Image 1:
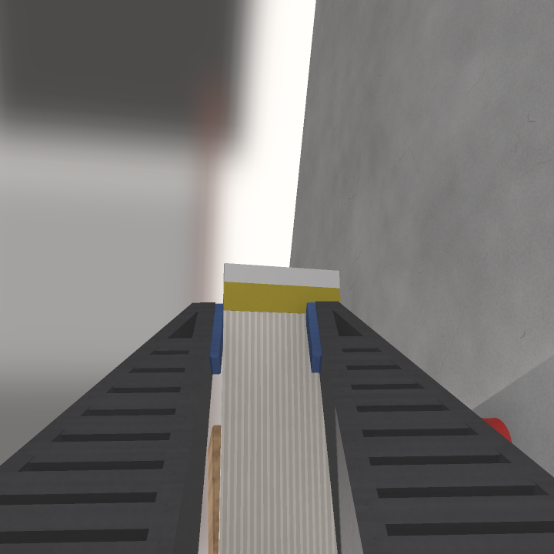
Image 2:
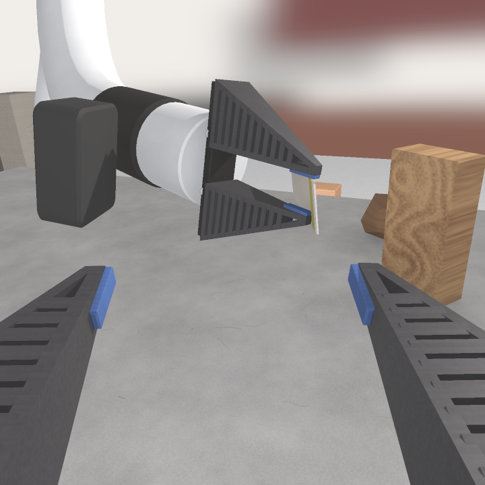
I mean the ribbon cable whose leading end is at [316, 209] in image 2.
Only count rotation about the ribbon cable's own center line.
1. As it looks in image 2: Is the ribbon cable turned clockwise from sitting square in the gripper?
No
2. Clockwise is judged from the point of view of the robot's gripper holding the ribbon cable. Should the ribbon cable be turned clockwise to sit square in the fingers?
No
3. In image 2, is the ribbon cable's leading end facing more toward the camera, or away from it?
Toward
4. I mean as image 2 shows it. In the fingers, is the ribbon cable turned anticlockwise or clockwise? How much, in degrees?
Anticlockwise, 15°
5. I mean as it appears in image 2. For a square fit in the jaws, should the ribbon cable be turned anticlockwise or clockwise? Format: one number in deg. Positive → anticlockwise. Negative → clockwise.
-15
